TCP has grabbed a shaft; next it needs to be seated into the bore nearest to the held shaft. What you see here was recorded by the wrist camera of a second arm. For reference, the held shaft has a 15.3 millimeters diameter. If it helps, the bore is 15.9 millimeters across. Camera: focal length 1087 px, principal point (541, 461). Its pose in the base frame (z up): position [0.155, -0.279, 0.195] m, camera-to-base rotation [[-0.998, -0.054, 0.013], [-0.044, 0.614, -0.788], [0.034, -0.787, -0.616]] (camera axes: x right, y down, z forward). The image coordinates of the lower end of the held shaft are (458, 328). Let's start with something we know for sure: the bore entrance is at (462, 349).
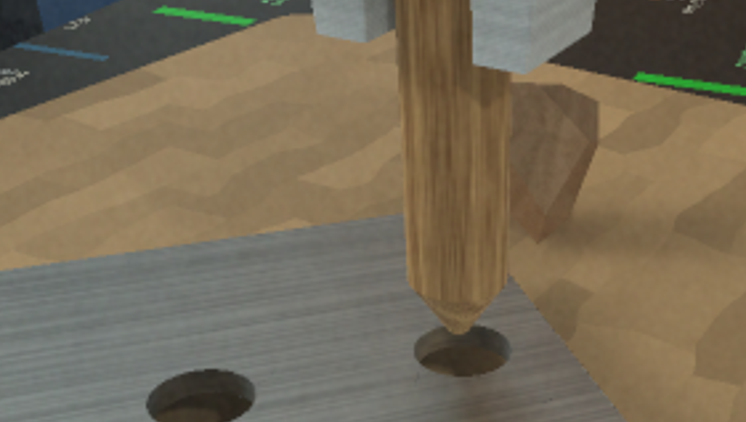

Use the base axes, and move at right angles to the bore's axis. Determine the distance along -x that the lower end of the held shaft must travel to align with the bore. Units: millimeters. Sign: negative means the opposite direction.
0.5
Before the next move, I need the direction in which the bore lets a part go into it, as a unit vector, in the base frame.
[0.00, 0.00, -1.00]
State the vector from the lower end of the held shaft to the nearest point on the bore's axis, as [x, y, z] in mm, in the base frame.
[-0.5, -1.2, 0.0]
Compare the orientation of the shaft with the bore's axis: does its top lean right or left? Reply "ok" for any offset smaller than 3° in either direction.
ok
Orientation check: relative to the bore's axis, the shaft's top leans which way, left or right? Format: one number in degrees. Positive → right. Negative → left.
0.0
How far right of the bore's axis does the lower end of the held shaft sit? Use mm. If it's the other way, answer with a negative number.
-0.6
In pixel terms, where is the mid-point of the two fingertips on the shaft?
(456, 32)
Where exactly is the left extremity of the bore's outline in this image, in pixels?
(413, 349)
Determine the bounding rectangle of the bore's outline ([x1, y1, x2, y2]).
[413, 324, 511, 376]
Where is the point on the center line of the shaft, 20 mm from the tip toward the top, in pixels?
(456, 211)
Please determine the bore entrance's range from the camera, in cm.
17.7 cm
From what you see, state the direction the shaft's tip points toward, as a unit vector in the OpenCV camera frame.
[-0.03, 0.79, 0.62]
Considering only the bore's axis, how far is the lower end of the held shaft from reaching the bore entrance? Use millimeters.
4.6 mm
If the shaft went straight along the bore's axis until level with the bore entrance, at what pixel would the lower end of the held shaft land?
(458, 353)
